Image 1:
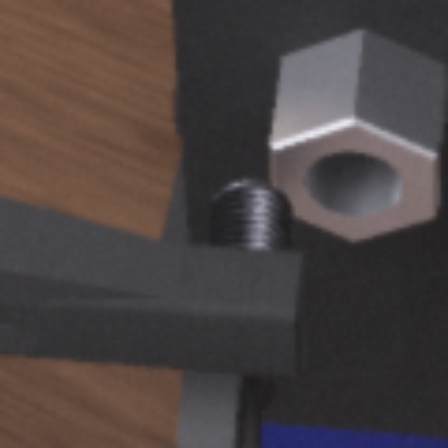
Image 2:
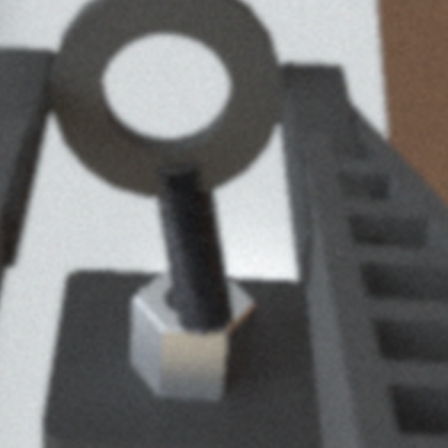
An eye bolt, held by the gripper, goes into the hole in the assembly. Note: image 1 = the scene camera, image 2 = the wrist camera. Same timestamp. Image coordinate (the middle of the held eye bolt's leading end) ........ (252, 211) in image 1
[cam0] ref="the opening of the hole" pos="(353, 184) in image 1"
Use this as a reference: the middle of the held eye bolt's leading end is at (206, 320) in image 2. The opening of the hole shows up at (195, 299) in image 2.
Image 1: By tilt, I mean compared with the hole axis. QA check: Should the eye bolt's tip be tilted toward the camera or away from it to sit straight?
The tip should be tilted 12.0° toward the camera.
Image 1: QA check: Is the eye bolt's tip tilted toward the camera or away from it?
The tip is tilted 12.0° away from the camera.
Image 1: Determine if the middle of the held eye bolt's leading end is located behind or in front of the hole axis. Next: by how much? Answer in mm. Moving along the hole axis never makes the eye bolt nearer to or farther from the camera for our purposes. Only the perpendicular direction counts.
2.4 mm behind
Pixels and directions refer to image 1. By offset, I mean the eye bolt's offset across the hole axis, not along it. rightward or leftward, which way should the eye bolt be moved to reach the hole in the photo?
rightward
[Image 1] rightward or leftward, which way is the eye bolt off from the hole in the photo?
leftward
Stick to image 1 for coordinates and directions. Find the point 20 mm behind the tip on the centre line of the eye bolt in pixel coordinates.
(234, 350)
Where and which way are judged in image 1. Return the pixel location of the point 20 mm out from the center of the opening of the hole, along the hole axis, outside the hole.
(334, 354)
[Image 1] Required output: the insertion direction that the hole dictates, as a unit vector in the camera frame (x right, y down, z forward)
[0.19, -0.75, 0.64]
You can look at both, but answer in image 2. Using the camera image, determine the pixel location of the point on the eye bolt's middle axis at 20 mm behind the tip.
(184, 191)
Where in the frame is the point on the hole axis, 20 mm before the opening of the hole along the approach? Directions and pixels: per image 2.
(203, 177)
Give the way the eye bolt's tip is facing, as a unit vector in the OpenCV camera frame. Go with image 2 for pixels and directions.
[0.15, 0.92, 0.36]
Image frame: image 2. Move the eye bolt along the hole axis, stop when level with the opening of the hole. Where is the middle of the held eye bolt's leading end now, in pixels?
(205, 337)
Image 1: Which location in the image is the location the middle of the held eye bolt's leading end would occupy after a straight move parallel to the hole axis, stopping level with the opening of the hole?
(255, 188)
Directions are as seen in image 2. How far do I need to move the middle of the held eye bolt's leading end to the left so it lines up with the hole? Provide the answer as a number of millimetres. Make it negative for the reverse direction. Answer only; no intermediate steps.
1.8
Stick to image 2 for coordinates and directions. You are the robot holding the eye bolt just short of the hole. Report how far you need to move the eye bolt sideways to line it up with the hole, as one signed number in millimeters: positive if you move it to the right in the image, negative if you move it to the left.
-1.8 mm
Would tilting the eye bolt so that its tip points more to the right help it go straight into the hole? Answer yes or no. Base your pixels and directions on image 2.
no
